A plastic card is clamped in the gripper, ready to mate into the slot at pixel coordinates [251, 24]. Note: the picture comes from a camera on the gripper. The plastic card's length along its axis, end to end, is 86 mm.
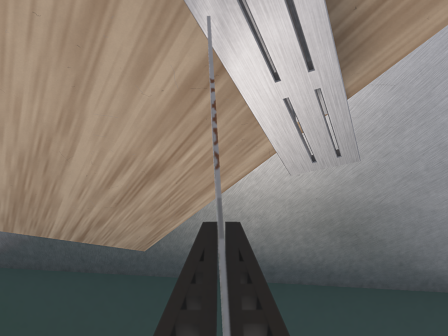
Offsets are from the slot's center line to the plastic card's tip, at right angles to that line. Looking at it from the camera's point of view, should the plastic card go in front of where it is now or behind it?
front
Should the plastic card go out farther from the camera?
No
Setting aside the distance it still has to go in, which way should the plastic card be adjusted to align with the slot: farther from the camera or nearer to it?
Nearer
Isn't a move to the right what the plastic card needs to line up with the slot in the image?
Yes
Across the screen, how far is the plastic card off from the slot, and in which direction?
13 mm to the left
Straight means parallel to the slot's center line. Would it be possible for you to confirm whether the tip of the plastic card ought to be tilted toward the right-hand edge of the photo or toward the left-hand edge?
It ought to be tilted toward the right-hand edge.
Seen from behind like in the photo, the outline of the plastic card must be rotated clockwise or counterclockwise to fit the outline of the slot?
counterclockwise
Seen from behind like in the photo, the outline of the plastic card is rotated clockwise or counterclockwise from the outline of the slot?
clockwise
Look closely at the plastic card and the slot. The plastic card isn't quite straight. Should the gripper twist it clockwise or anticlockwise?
anticlockwise
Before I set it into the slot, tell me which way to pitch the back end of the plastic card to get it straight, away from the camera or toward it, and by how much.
Toward the camera by 6°
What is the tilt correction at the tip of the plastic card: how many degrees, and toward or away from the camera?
6° away from the camera
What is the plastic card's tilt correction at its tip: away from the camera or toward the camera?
The tip needs 6° away from the camera.
